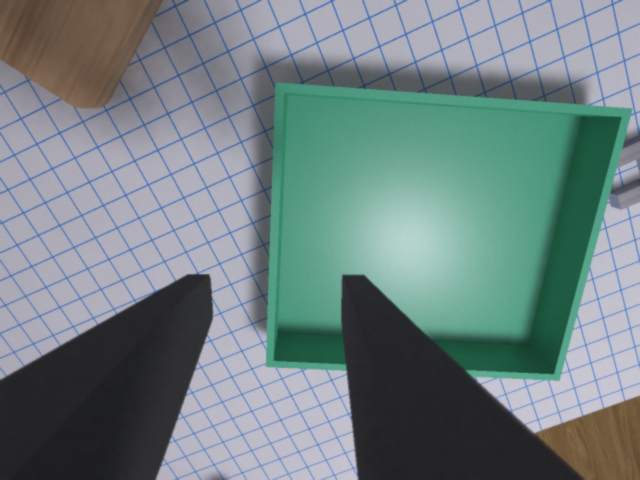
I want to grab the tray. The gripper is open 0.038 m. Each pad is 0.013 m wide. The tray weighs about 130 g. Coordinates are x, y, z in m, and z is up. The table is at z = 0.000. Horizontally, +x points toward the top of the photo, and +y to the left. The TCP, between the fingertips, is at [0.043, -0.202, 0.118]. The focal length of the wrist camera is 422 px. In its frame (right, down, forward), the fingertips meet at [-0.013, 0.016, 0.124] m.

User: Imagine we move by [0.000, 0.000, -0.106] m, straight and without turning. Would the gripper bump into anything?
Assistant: No.
